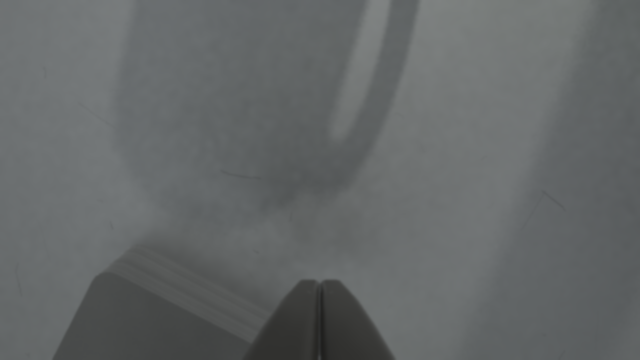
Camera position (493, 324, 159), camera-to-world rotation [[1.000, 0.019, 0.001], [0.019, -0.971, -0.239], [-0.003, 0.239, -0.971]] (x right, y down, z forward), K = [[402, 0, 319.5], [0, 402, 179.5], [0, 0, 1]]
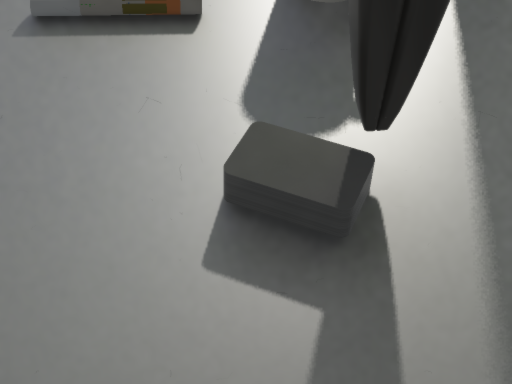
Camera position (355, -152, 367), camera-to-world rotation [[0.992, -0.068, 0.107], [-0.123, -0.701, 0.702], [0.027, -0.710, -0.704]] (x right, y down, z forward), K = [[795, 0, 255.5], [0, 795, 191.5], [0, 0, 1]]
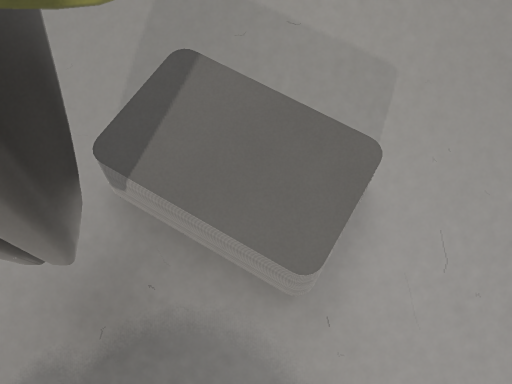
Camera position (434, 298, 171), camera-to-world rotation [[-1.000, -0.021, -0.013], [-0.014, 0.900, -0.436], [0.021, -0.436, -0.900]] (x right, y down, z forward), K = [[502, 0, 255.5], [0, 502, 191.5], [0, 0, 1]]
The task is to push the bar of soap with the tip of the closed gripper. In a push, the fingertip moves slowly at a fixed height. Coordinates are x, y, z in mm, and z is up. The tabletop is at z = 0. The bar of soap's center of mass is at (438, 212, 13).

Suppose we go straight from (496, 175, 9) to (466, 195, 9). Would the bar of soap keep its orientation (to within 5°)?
Yes.
